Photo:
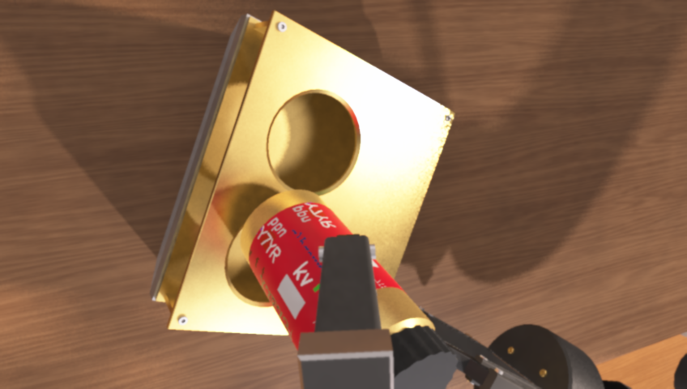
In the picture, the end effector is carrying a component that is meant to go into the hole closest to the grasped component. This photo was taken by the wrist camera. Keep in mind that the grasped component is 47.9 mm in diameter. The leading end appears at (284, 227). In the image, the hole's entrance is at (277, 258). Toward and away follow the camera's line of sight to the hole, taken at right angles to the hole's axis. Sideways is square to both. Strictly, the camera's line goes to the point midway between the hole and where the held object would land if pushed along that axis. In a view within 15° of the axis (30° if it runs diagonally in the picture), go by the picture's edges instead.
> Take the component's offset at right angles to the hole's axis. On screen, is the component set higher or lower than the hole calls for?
higher

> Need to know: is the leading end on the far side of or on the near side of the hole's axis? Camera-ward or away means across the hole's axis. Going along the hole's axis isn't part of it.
near side

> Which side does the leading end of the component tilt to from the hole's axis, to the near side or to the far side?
near side

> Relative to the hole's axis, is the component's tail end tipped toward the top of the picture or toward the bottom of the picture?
down

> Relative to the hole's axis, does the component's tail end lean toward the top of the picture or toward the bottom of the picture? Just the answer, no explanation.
down

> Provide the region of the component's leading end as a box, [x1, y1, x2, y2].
[242, 191, 322, 261]

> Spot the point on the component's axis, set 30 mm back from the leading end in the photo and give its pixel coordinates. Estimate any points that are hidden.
(311, 265)

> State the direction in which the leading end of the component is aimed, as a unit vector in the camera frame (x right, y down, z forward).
[-0.51, -0.53, 0.68]

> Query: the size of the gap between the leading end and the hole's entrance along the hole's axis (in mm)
9 mm

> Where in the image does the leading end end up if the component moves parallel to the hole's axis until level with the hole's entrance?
(277, 222)

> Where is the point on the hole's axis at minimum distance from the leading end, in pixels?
(284, 264)

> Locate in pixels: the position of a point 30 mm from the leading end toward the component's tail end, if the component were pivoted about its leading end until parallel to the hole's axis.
(312, 248)
